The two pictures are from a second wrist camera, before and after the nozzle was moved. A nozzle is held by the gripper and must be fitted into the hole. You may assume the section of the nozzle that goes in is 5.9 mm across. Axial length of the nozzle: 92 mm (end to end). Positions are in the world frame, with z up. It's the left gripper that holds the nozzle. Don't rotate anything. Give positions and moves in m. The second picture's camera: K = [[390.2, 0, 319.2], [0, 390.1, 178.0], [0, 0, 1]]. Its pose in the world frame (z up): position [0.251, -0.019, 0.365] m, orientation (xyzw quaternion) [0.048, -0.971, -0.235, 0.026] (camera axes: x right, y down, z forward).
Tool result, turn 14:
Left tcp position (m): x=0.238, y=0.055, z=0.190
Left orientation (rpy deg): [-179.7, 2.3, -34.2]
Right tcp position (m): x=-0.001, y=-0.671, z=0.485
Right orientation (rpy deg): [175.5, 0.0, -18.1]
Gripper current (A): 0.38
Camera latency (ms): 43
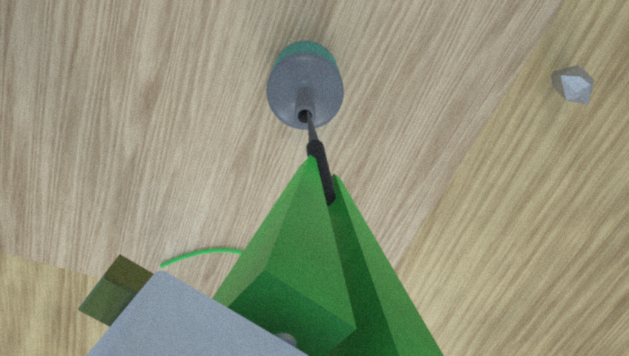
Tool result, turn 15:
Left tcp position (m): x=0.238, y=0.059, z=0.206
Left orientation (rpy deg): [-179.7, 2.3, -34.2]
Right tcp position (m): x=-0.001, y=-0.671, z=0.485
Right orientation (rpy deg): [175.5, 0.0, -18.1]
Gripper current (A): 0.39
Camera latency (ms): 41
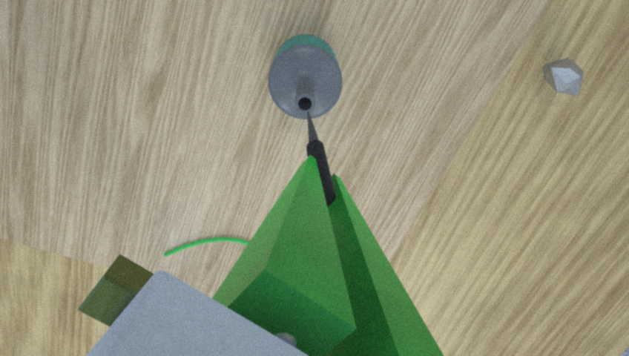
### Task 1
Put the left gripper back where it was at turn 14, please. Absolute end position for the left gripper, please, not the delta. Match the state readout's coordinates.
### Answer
x=0.238, y=0.055, z=0.190
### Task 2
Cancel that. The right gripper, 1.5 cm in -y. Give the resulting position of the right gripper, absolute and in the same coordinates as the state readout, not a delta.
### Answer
x=-0.001, y=-0.686, z=0.485
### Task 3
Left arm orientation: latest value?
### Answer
[-179.7, 2.3, -34.2]
